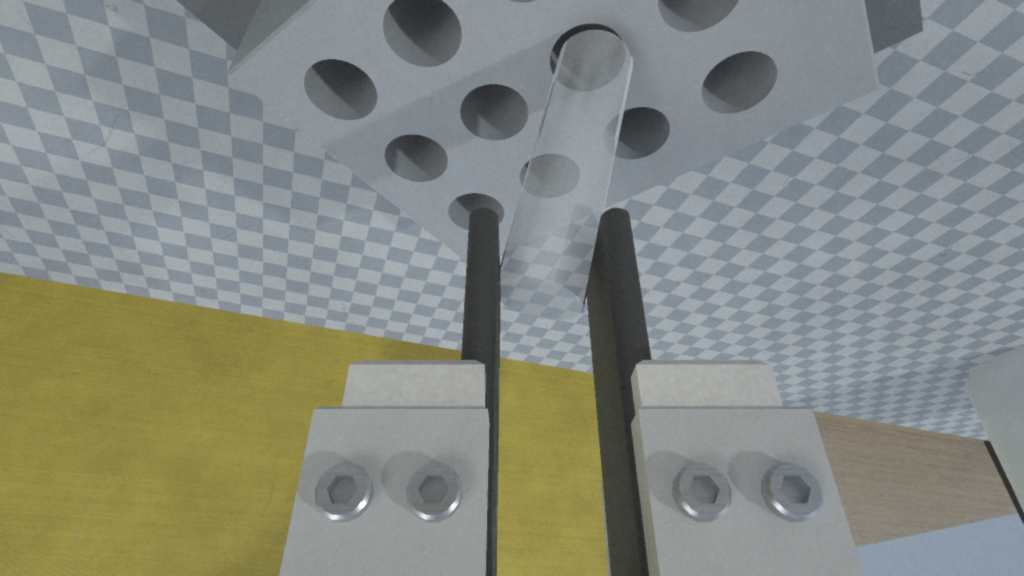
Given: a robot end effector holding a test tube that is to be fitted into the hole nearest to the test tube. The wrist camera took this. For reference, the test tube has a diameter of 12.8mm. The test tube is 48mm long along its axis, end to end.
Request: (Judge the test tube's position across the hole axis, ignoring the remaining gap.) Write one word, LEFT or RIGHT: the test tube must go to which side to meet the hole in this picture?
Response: LEFT
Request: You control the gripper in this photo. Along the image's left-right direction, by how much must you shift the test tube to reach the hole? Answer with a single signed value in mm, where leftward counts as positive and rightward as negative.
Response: +2 mm
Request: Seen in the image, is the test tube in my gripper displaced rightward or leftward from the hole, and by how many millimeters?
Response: Rightward, 2 mm
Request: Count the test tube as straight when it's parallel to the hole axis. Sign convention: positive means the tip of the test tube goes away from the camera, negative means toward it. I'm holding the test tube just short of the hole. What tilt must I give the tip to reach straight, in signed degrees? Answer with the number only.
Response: 6
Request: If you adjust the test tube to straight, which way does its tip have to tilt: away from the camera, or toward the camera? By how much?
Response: Away from the camera, 6 degrees
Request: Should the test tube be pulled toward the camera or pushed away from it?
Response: pushed
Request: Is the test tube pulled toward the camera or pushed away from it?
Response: pulled
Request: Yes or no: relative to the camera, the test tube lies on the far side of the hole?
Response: No
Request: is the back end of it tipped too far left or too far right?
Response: left
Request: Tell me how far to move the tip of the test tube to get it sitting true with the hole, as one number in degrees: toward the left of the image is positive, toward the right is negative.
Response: 15°
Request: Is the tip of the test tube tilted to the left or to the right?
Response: The tip is tilted to the right.
